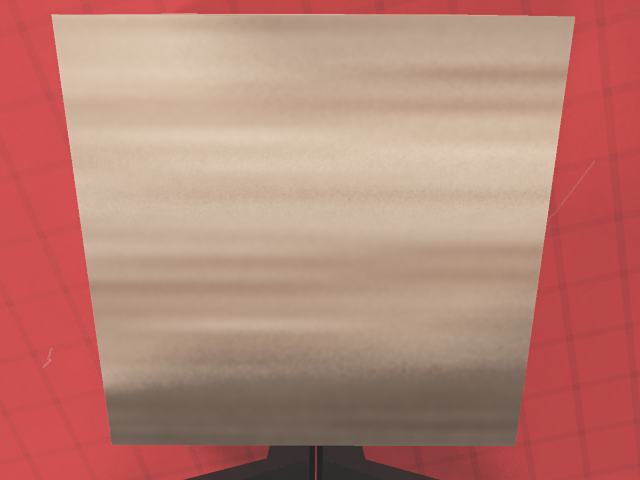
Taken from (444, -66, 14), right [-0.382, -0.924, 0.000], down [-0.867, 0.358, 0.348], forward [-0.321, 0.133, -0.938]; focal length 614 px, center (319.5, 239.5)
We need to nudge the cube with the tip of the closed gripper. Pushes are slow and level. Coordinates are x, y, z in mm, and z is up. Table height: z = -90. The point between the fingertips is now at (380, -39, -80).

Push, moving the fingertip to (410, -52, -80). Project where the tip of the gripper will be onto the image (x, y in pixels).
(318, 248)

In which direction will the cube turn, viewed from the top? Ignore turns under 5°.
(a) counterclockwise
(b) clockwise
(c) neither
c

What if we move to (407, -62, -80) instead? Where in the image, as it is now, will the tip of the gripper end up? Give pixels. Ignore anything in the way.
(384, 243)

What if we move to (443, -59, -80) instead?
(279, 34)

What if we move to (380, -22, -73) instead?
(228, 472)
